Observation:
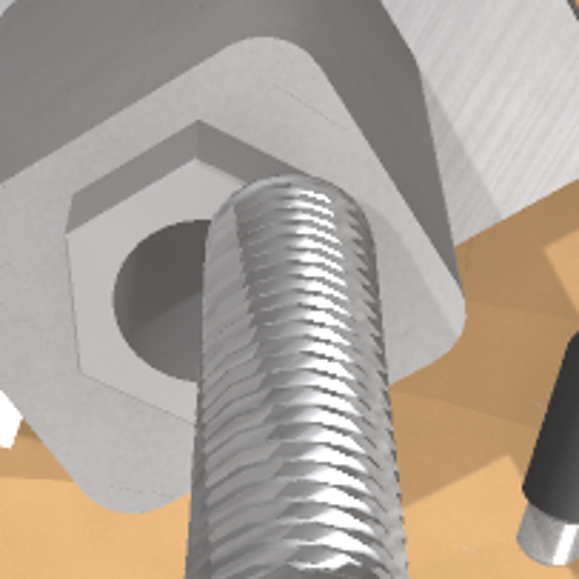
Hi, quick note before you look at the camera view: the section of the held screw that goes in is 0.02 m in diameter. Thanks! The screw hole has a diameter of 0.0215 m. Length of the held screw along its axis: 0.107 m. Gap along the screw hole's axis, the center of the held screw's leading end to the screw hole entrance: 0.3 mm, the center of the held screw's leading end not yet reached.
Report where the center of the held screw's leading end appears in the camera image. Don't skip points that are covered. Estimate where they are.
(290, 248)
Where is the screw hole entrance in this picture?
(204, 303)
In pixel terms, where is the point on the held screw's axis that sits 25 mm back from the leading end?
(292, 353)
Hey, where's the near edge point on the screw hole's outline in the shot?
(204, 219)
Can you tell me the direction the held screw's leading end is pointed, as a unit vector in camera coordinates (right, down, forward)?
[-0.02, -0.55, 0.83]
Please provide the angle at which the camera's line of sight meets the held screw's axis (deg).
26
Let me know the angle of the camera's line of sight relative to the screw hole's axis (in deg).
27
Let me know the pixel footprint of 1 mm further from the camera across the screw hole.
7.6
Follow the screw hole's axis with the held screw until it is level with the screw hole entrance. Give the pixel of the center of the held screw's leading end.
(290, 246)
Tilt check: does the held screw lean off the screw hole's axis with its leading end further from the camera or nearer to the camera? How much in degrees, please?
1° nearer
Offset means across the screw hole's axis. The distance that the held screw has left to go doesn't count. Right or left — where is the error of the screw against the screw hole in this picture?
Right
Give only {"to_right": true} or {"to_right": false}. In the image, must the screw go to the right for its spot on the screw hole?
{"to_right": false}
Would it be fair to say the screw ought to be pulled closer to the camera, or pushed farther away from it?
pushed
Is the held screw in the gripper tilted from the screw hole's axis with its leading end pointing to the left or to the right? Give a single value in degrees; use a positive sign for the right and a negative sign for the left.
0
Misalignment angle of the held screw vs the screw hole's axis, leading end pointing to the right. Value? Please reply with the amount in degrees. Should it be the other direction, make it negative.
0
